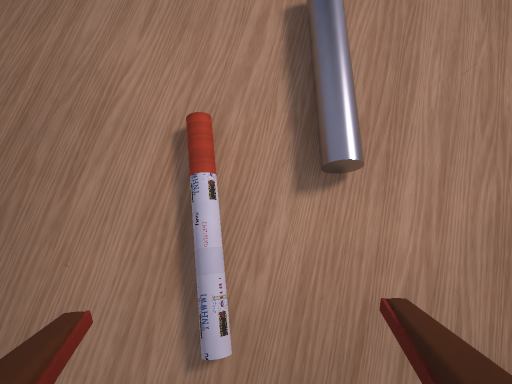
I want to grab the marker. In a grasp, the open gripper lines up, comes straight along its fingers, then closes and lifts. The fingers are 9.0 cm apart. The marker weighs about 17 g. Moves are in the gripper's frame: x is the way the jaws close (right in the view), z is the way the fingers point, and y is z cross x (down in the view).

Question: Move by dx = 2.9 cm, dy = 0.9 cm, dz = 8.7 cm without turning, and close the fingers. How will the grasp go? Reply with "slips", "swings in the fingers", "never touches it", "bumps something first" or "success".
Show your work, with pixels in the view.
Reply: Open fingertips: (214, 218) and (365, 213)
Their height above the table: 0.8 cm
Way in: a finger hits the marker at (205, 230).
Answer: bumps something first

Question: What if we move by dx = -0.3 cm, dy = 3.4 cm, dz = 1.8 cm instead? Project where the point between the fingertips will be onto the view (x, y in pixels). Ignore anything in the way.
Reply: (235, 345)

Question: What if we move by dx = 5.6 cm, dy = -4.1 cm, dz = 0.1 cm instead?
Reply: (433, 174)
